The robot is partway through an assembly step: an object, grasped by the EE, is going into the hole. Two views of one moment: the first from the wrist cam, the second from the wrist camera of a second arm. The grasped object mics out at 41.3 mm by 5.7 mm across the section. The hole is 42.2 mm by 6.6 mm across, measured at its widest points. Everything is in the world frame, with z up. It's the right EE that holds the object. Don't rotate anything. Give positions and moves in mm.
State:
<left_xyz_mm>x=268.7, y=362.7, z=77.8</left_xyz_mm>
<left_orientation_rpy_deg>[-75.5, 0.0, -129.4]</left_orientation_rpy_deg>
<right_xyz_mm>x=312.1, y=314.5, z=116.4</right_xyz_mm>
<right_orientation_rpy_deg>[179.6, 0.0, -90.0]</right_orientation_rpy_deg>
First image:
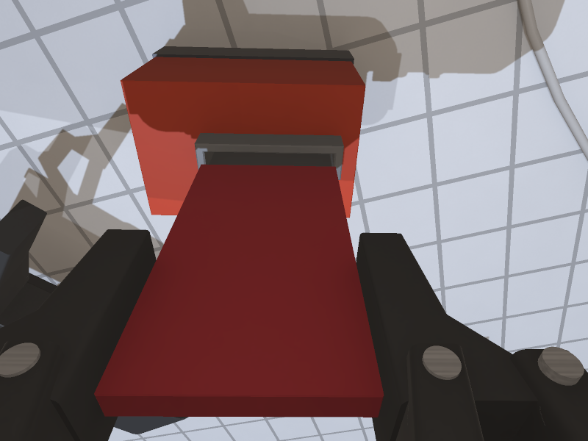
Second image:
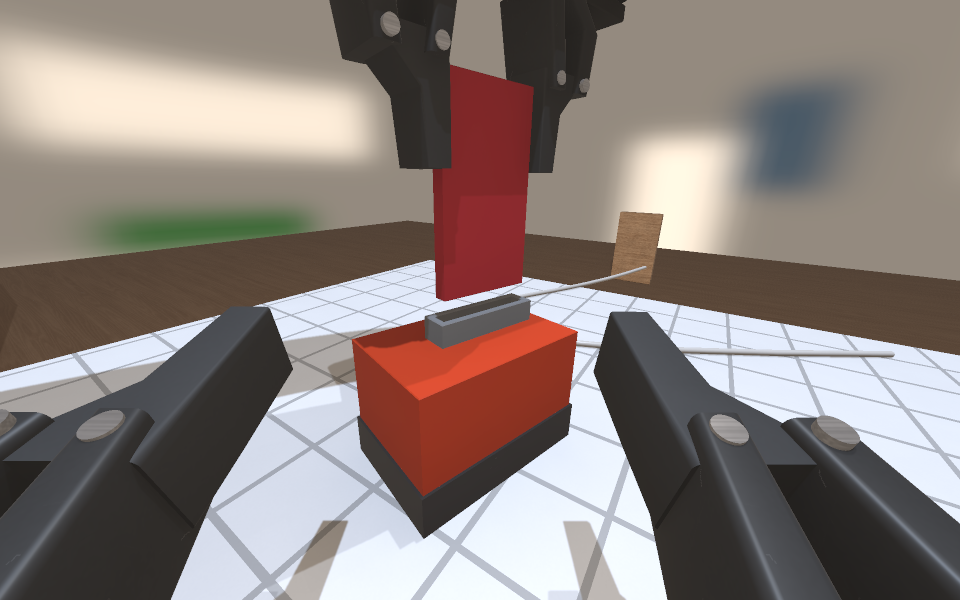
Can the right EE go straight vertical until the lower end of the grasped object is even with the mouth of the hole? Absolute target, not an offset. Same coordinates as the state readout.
x=312.1, y=314.5, z=108.9
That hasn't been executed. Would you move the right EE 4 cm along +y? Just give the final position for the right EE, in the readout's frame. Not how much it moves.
x=312.1, y=354.5, z=116.4
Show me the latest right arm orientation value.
[179.6, 0.0, -90.0]
